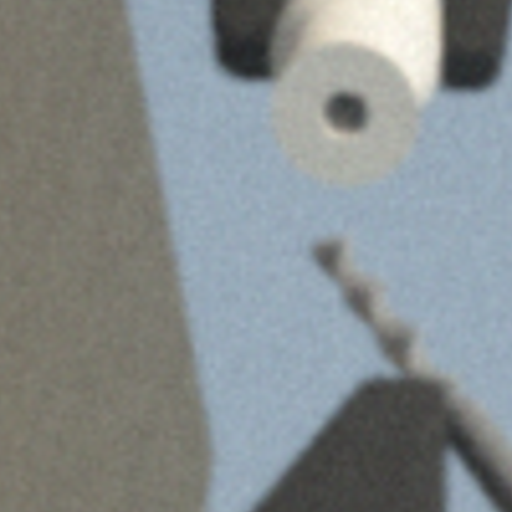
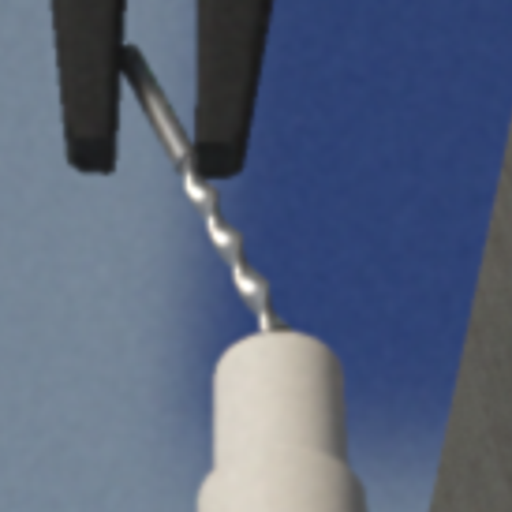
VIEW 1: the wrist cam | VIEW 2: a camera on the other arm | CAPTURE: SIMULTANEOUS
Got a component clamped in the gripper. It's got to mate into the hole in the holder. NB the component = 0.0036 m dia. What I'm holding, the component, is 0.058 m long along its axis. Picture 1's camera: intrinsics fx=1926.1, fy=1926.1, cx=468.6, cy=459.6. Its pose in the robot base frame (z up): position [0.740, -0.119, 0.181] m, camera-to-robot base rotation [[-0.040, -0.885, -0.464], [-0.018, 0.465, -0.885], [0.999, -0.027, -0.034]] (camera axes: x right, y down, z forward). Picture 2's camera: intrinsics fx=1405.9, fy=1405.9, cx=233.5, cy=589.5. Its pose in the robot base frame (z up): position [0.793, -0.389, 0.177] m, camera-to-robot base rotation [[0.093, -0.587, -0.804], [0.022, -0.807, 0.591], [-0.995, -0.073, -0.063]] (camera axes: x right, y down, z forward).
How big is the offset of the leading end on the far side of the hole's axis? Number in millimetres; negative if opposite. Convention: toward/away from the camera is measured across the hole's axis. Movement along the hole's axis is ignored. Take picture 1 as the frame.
6.9

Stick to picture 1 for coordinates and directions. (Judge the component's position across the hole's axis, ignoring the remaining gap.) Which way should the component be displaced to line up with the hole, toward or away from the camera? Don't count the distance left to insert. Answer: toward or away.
toward

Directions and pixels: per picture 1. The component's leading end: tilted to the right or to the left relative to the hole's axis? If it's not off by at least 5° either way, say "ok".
left

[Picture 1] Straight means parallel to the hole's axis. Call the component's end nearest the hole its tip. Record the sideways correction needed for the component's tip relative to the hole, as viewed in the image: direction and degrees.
Right, 19°
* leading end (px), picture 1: (330, 246)
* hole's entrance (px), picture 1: (345, 114)
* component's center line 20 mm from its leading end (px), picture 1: (404, 345)
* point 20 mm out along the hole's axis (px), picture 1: (331, 191)
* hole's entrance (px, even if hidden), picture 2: (279, 379)
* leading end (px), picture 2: (277, 331)
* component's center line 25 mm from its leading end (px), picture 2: (206, 200)
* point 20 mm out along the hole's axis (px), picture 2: (275, 250)
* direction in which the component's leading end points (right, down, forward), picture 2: [0.33, 0.75, -0.56]
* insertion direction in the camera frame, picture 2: [0.00, 0.81, -0.59]
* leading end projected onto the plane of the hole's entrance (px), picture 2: (280, 424)
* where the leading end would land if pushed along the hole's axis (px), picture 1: (340, 188)
